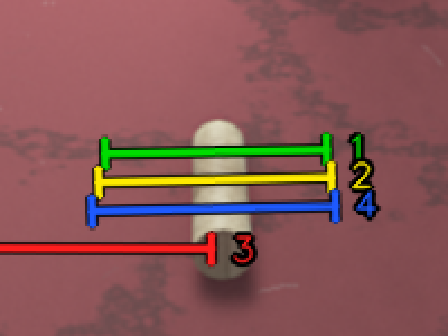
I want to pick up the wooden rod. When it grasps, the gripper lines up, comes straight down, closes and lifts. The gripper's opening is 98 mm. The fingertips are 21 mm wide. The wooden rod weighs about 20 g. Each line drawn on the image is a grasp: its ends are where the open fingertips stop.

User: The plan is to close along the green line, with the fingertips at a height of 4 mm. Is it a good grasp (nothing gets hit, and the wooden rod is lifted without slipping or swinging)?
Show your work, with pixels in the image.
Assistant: Open fingertips: [104, 153] and [326, 149]
Way in: clear.
The fingers overlap it by 18 mm from their tips.
Width at the pads: 21 mm
Once gripped, the pads press on it head-on.
Weight: about 20 g
Center of mass: [220, 194], 42 mm horizontally from the middle of where it's gripped
The pads can hold that.
Answer: Yes
